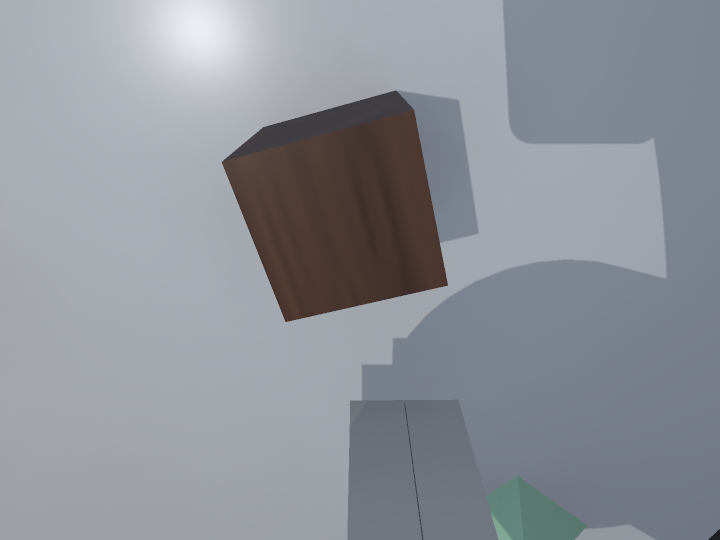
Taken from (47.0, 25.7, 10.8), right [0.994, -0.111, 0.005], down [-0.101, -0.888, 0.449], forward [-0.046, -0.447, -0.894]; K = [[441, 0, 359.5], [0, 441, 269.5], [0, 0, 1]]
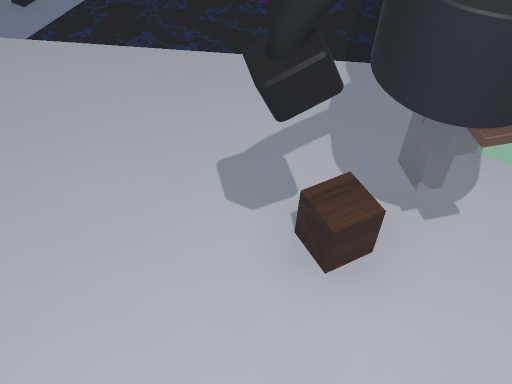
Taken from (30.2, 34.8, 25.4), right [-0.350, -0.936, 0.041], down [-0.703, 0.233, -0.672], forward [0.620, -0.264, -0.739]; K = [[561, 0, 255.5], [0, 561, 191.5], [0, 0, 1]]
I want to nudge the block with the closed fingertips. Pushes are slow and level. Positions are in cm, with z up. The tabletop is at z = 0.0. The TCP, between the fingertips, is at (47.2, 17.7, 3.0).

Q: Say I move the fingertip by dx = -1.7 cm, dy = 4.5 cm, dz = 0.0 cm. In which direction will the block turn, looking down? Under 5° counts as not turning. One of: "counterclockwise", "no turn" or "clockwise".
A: clockwise

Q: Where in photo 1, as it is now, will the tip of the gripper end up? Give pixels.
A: (299, 258)

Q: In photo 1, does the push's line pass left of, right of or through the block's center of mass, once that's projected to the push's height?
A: Left of it
